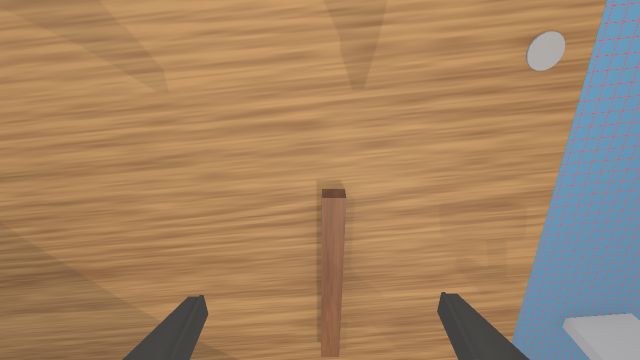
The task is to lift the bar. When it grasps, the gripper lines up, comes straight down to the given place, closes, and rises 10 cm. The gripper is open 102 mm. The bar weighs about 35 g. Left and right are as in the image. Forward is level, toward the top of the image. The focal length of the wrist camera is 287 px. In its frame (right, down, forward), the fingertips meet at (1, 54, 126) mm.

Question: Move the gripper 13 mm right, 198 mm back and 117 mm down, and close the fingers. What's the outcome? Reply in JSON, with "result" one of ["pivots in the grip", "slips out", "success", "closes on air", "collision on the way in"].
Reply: {"result": "success"}

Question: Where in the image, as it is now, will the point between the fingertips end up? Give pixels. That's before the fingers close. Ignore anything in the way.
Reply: (332, 345)

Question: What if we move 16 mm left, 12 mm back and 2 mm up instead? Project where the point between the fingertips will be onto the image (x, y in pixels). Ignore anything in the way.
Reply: (286, 324)

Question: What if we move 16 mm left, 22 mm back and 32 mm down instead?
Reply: (293, 285)
